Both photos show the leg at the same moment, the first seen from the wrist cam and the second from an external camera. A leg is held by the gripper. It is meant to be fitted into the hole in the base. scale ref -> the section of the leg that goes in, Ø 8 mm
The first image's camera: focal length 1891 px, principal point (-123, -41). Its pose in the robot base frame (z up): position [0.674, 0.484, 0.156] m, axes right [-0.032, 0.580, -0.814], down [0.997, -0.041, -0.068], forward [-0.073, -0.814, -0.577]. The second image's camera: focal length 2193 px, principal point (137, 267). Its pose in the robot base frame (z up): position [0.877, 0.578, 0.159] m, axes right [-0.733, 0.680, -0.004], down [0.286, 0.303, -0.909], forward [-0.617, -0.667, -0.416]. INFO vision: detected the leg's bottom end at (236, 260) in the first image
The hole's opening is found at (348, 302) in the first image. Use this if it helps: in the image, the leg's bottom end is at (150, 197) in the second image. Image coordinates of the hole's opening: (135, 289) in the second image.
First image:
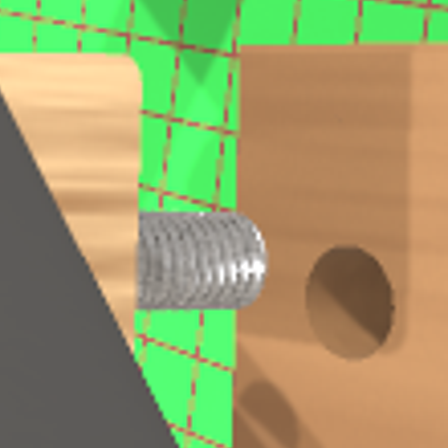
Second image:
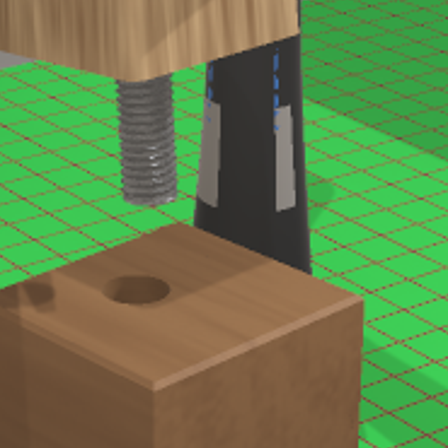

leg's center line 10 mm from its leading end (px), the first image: (139, 261)
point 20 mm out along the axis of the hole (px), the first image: (177, 312)
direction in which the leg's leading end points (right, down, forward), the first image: [0.86, 0.08, 0.51]
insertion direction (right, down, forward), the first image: [0.81, 0.07, 0.58]
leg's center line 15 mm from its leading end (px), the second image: (144, 93)
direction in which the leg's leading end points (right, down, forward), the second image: [0.05, 0.93, 0.35]
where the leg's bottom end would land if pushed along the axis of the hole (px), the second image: (150, 279)
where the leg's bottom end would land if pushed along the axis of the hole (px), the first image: (339, 256)

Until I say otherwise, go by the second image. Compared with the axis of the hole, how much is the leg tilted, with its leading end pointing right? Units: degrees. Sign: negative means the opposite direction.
3

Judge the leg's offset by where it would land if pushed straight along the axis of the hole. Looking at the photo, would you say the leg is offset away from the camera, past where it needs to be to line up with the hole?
Yes

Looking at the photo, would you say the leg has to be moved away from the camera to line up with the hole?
No

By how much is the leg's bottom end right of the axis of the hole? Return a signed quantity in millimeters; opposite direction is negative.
2

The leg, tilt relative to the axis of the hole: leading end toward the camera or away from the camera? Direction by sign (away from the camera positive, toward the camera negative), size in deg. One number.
-4
